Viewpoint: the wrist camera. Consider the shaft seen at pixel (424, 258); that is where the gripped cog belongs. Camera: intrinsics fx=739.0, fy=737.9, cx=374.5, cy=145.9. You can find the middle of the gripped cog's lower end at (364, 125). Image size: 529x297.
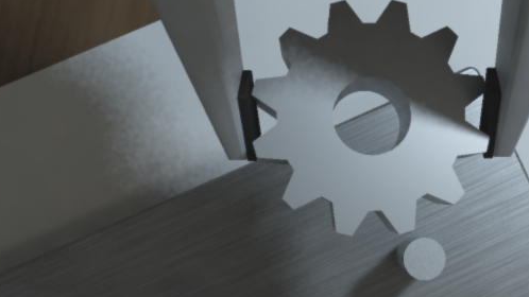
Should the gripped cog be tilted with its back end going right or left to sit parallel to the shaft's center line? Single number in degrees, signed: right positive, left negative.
-2.9
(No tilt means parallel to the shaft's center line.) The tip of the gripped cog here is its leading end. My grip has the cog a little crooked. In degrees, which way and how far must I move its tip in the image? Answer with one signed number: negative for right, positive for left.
-2.9°
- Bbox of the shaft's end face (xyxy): [403, 237, 445, 280]
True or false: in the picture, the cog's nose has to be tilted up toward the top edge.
False
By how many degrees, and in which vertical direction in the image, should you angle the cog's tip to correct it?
1.6° down
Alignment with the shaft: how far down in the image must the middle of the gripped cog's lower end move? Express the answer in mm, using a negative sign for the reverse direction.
+29.0
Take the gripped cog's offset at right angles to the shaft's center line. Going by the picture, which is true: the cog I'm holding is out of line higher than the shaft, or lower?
higher
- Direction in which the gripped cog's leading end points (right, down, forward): [-0.09, 0.08, 0.99]
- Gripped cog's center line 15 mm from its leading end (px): (371, 117)
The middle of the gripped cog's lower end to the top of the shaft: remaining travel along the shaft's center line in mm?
Can't tell exactly from nearly end-on: probably 32 to 52 mm. A side view would help.
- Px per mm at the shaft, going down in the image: 3.9
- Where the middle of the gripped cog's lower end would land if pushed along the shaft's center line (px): (360, 147)
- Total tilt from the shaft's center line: 3.3 deg
